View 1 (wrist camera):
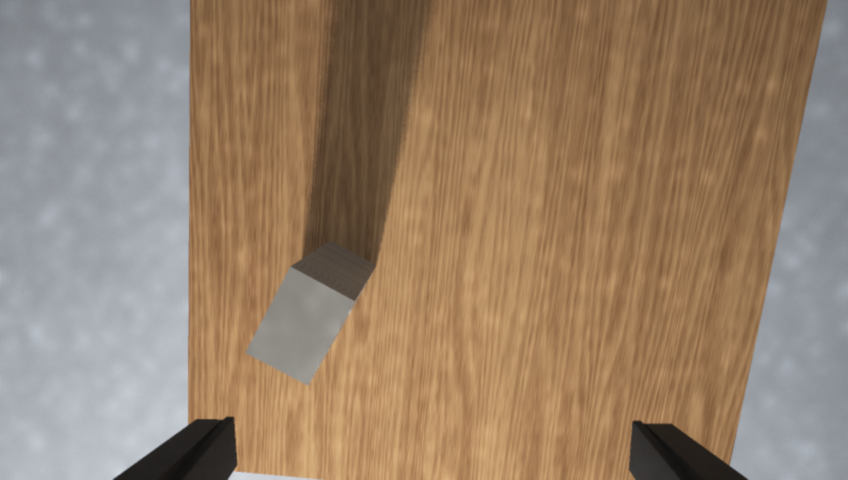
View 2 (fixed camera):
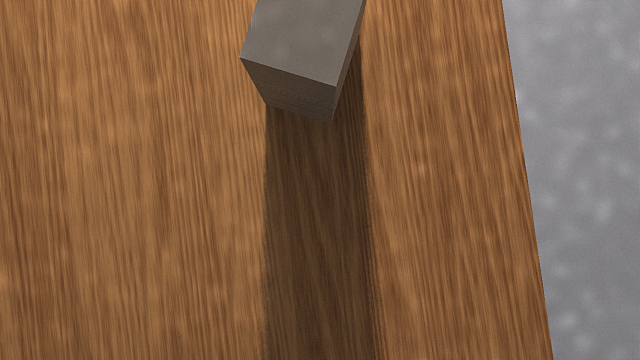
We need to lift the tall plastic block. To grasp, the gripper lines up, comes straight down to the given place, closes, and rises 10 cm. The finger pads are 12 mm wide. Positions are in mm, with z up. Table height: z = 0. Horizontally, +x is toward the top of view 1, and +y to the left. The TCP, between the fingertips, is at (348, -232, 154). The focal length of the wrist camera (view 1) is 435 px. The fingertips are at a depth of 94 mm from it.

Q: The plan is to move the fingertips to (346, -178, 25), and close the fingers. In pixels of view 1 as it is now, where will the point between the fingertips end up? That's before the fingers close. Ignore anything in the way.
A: (326, 290)

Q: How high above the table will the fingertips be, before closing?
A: 25 mm

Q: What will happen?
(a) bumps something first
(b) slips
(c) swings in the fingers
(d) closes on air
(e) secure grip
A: e
